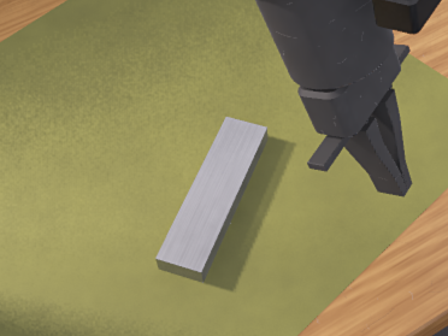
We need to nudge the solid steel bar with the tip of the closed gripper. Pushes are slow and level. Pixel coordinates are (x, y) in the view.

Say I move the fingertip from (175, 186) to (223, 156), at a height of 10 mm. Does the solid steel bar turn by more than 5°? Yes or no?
Yes

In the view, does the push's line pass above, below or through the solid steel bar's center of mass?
Above it

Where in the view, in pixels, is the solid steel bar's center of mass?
(215, 195)
